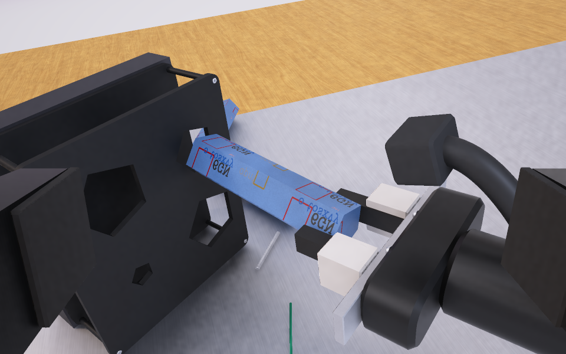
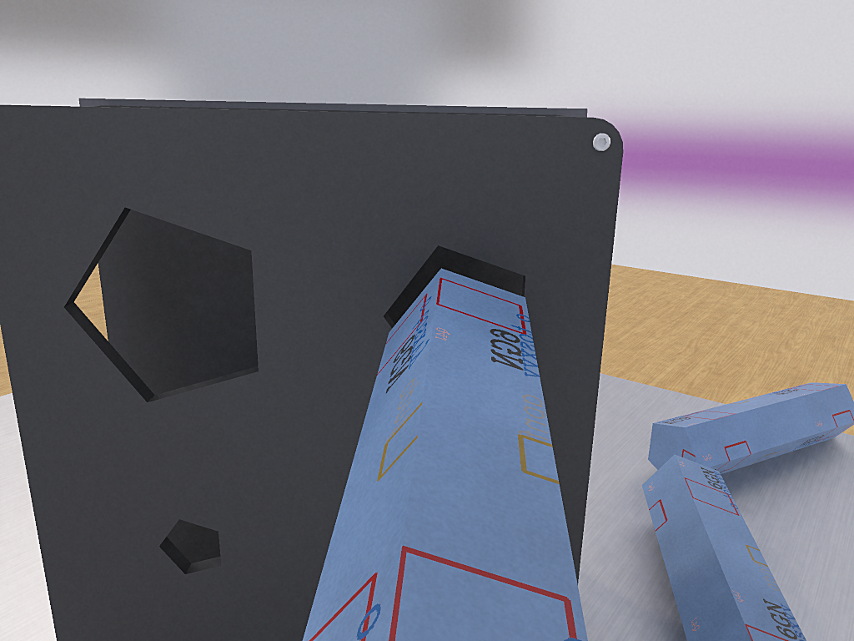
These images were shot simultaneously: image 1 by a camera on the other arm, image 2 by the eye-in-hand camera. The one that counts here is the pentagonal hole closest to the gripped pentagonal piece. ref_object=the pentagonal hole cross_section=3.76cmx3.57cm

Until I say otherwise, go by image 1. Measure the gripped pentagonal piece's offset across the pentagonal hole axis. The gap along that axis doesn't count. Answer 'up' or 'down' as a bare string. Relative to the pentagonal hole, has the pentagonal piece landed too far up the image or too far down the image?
down
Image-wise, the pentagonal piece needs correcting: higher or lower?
Higher
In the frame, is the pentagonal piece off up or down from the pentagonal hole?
down
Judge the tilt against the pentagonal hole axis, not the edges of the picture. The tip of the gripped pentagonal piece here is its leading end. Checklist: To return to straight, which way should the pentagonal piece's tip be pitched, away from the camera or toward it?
The tip should be pitched 3° away from the camera.
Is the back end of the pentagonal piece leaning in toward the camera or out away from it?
away
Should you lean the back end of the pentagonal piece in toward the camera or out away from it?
toward
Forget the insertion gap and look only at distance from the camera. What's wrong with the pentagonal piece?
Too far from the camera.
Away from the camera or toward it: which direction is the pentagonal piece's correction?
Toward the camera.
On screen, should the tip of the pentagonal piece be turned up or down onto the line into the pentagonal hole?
down
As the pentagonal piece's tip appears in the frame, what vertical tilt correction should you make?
Tip tilted down
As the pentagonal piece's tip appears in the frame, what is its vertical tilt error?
Tip tilted up
